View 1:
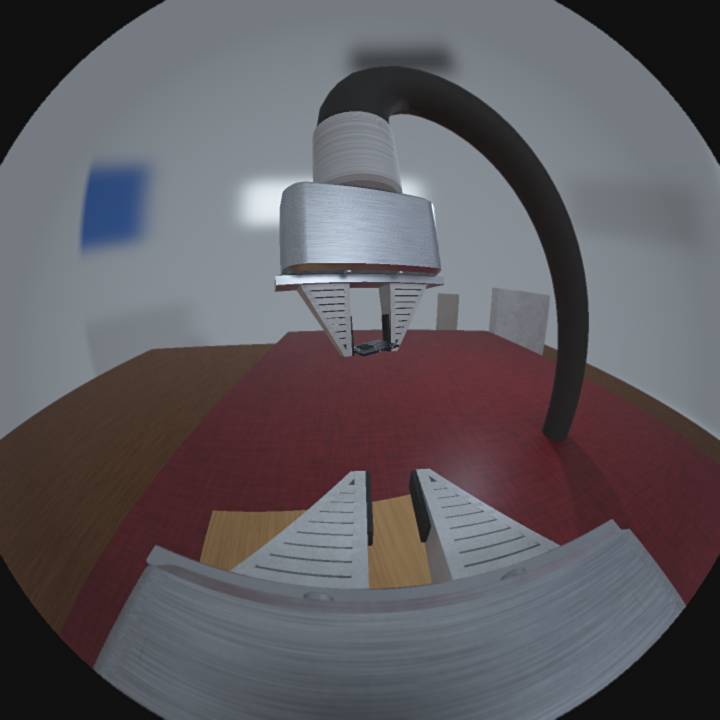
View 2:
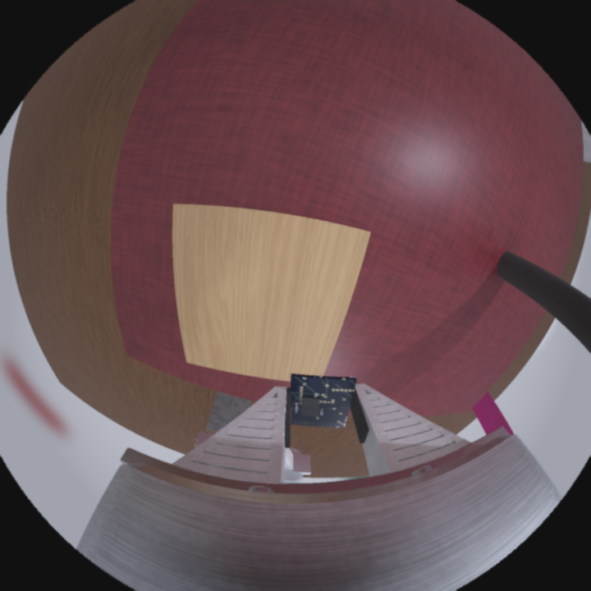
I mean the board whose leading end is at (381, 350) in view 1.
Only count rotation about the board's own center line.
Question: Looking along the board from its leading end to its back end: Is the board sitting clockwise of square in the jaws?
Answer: no
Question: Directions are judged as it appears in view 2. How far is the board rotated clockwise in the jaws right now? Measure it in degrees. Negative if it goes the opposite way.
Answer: 8.1
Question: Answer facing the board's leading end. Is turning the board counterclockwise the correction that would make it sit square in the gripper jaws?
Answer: no
